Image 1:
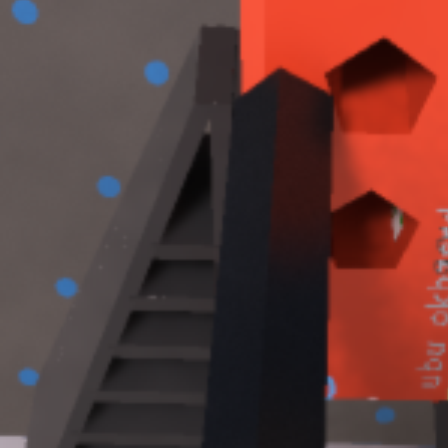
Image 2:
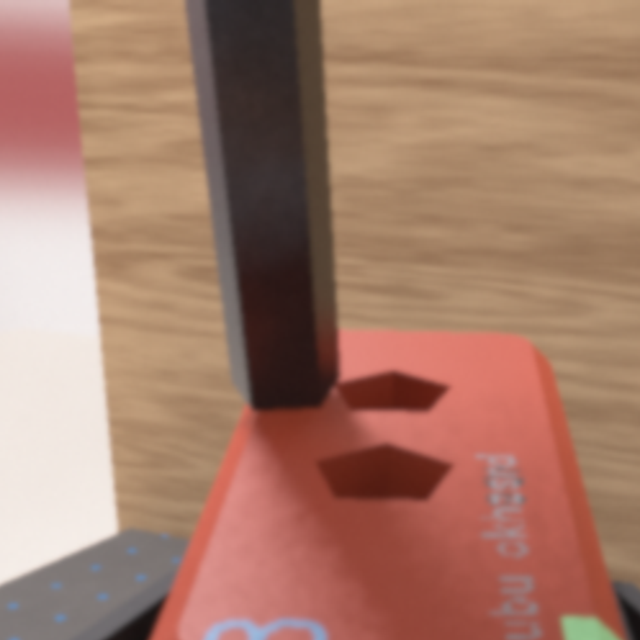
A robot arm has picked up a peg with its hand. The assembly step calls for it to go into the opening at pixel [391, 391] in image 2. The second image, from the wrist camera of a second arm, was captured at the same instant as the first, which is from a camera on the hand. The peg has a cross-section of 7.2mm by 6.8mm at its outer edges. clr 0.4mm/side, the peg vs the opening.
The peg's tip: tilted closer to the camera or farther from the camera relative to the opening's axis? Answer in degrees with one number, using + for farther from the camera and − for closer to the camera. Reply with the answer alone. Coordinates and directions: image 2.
6
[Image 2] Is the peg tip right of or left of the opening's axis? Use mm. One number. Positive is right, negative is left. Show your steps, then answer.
Tip at (286, 389), opening at (391, 391)
Gap along the axis ≈ 0.5 mm
Pushed straight in, it lands at (287, 396)
Its miss has a component of 104.5 px left
Scale that way ≈ 15.27 px/mm
Offset = 104.5 / 15.27 = 6.8 mm
Answer: -6.8
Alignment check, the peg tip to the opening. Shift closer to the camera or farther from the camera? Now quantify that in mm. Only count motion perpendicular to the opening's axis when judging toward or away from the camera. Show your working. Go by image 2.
Image 2: tip at (286, 389), opening at (391, 391)
Image 1: tip at (285, 109), opening at (379, 91)
Let g be the gap along the axis, d the offset away from image 2's camera, and s the offset to the right in image 2
s ≈ -6.8 mm
In image 2 it looks 0.1 mm out along the axis: 0.93 g + 0.35 d + 0.02 s = 0.1
In image 1 it looks 0.6 mm out along the axis: 0.52 g - 0.85 d + 0.04 s = 0.6
Solving: g = 0.5 mm, d = -0.7 mm
Answer: Farther, 0.7 mm
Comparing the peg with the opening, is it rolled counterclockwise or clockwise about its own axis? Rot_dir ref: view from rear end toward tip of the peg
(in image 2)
Counterclockwise
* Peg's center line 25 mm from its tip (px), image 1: (270, 371)
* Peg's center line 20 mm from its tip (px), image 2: (256, 46)
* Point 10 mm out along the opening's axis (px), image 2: (391, 235)
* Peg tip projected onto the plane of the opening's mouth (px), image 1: (285, 105)
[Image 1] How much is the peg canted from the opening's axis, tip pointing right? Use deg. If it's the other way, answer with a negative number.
1
